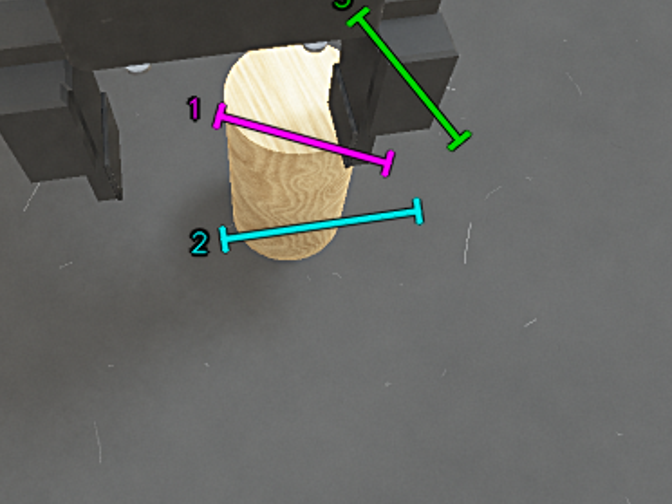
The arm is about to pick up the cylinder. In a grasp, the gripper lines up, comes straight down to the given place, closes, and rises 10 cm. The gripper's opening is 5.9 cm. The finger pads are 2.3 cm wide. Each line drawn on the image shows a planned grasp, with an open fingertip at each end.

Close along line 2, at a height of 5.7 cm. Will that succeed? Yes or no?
No
